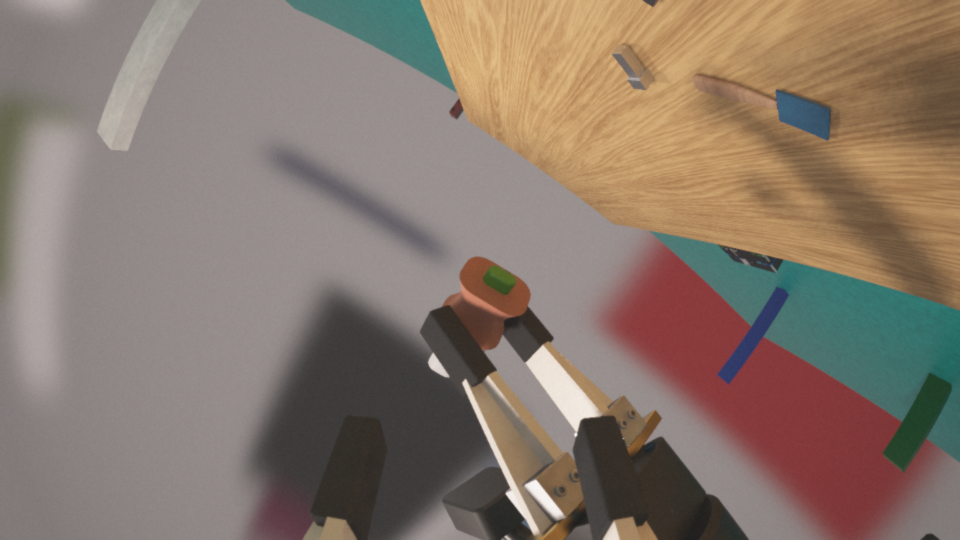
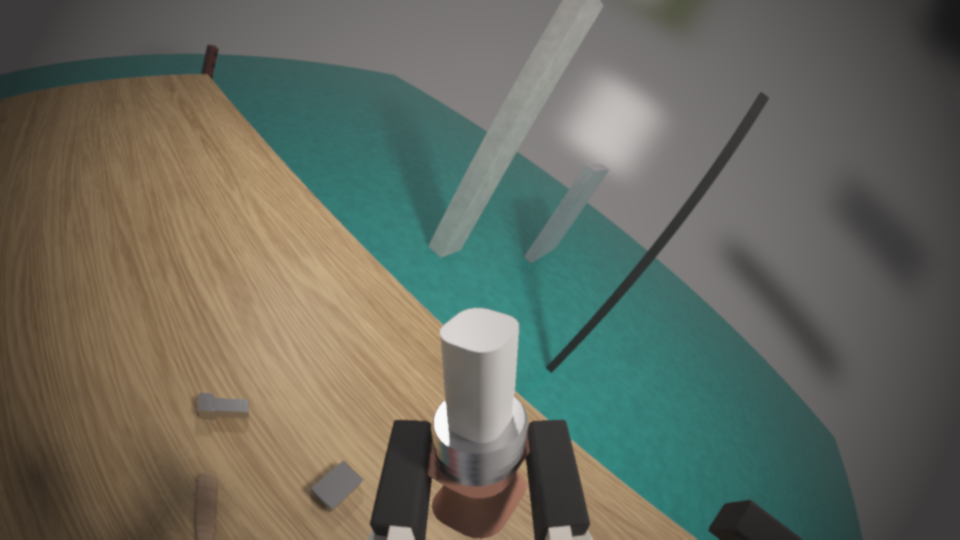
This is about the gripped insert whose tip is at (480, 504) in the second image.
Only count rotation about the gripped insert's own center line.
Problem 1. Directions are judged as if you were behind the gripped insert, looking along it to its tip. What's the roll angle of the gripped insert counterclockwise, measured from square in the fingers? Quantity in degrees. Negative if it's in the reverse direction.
-31
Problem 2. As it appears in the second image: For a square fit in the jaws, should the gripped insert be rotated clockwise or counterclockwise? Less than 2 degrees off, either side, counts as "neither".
Counterclockwise
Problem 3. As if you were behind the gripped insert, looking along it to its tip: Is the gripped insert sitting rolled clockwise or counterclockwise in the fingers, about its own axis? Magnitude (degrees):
Clockwise, 31 degrees
